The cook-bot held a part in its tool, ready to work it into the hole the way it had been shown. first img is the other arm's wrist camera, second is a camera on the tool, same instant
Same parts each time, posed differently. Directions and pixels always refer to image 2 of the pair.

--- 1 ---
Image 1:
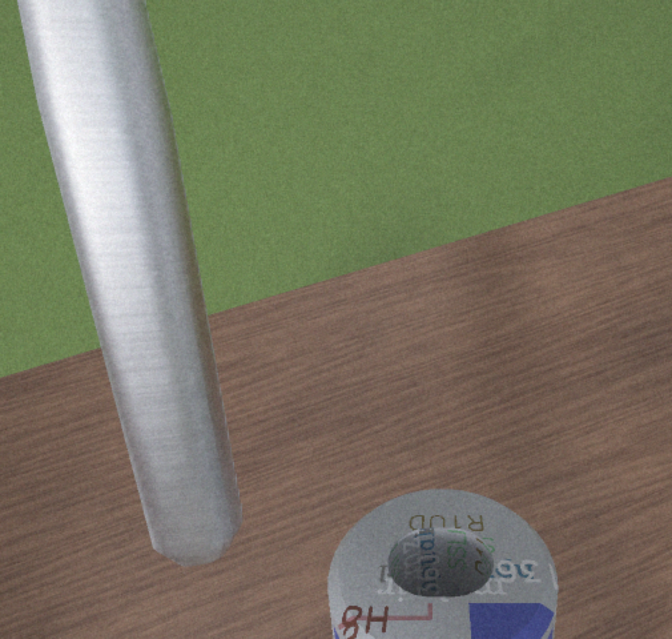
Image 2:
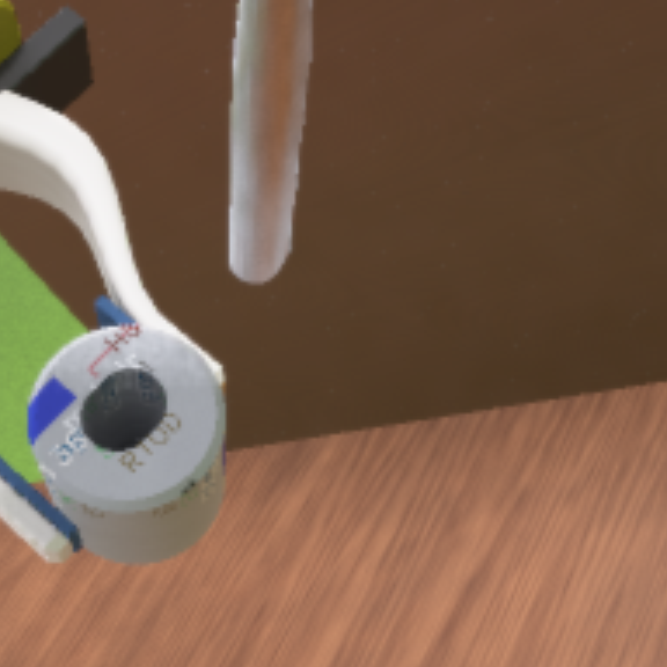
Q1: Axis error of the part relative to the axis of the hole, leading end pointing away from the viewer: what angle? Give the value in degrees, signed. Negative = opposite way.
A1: 0
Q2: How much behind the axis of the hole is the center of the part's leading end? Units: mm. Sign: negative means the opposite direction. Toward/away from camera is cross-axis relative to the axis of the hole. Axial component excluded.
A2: 24.6
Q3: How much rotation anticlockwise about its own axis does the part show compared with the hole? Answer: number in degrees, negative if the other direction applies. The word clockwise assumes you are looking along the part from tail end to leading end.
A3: 13

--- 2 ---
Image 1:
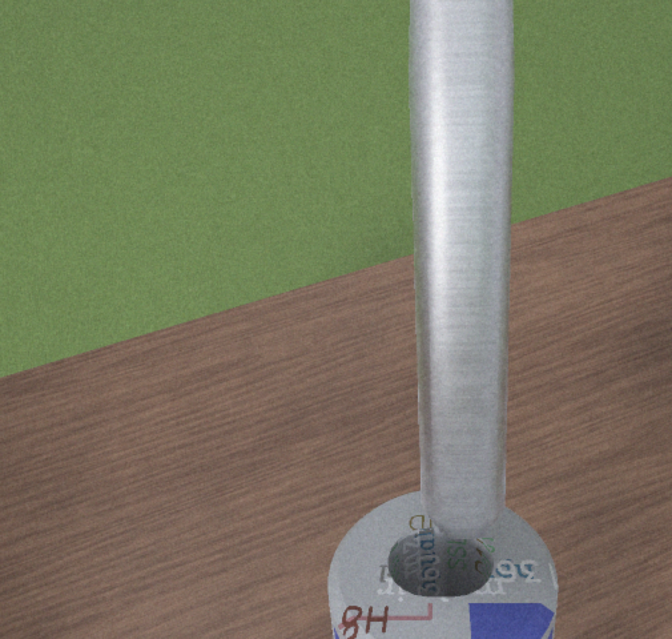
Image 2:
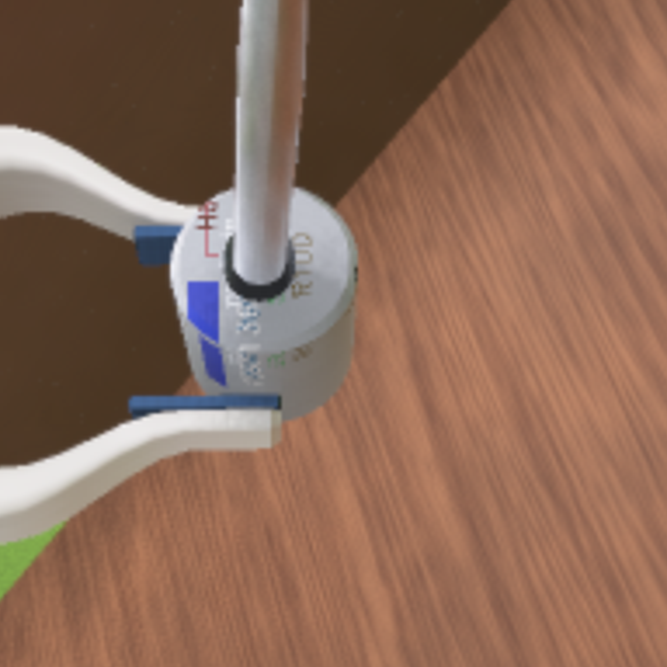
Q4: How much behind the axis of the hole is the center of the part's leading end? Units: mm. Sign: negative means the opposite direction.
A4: -3.3
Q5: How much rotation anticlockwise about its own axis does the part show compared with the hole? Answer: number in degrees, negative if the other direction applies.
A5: 0

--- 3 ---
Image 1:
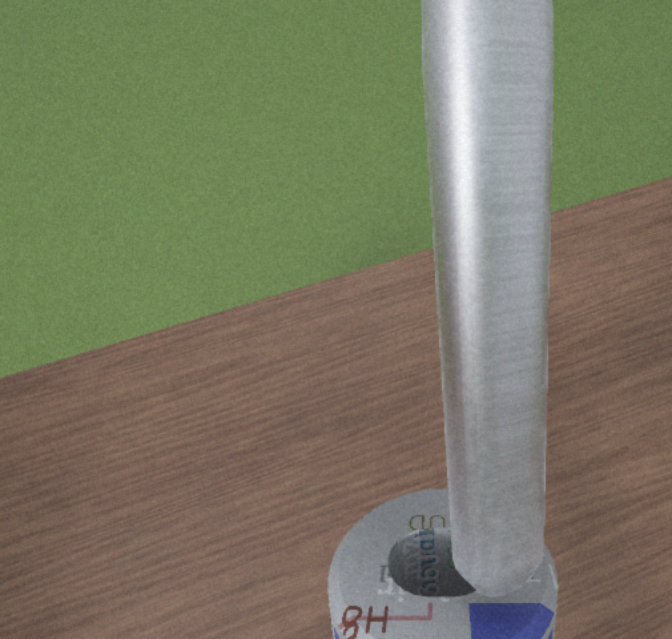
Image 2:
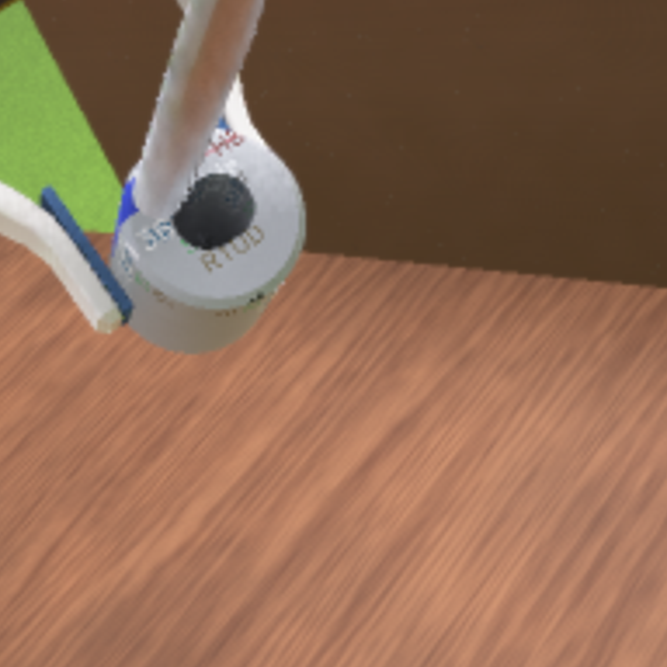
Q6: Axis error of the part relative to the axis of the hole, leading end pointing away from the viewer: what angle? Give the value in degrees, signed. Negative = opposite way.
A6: -2
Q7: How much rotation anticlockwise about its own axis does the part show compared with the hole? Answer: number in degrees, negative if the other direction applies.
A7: 23
